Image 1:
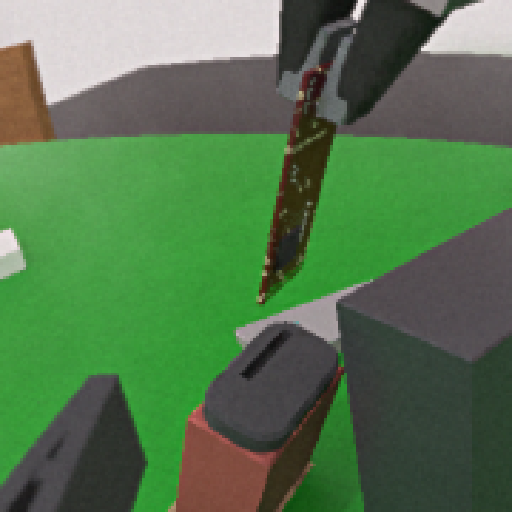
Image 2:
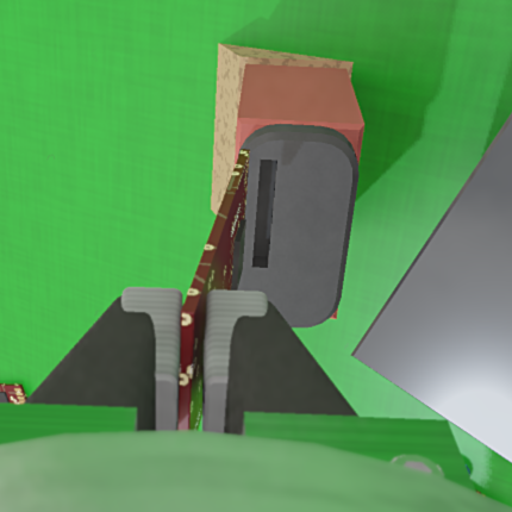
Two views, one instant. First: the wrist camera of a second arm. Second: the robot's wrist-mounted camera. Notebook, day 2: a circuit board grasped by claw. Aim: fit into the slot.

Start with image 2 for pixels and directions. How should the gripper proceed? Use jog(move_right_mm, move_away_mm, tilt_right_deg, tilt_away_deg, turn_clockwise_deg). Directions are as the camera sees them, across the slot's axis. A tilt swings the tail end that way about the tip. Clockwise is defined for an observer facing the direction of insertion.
jog(4.7, 8.6, 4, 1, 0)
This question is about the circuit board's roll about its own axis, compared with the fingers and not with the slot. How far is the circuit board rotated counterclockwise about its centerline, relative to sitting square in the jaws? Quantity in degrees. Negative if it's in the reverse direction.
0
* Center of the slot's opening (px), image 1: [267, 353]
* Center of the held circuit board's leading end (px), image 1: [280, 285]
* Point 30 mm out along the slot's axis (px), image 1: [289, 274]
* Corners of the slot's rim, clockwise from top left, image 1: [283, 327], [293, 333], [249, 381], [239, 374]
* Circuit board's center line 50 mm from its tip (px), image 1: [315, 124]
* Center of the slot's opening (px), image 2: [264, 215]
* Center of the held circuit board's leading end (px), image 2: [241, 207]
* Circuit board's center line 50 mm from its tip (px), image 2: [203, 331]
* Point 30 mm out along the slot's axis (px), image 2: [262, 277]
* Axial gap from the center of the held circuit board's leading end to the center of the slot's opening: 17.6 mm
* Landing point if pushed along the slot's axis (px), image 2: [244, 176]
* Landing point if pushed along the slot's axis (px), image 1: [268, 329]
